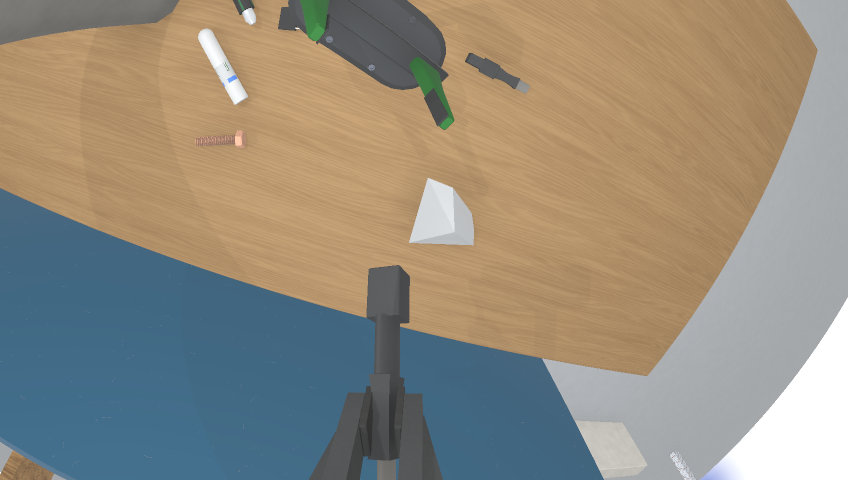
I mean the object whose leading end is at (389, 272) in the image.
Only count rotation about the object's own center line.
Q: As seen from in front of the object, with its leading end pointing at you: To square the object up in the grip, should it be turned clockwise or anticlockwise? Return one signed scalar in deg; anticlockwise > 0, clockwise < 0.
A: 16

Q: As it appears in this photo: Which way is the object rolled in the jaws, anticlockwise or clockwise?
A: anticlockwise

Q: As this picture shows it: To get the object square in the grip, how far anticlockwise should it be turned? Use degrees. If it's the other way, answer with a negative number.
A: -16

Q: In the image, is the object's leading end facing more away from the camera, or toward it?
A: away
